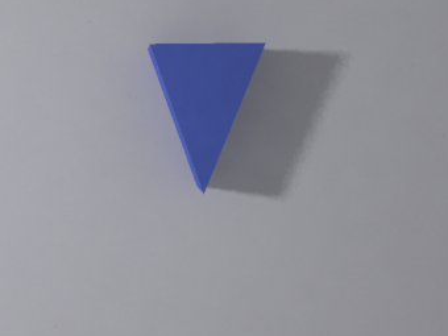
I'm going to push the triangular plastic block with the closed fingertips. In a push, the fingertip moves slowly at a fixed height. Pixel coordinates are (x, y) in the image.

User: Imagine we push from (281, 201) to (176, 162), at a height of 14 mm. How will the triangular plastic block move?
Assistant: It slides, and turns clockwise by about 30° (seen from above).

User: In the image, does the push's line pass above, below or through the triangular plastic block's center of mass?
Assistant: Below it

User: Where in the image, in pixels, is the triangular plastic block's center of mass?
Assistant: (202, 95)

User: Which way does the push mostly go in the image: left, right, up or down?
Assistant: left
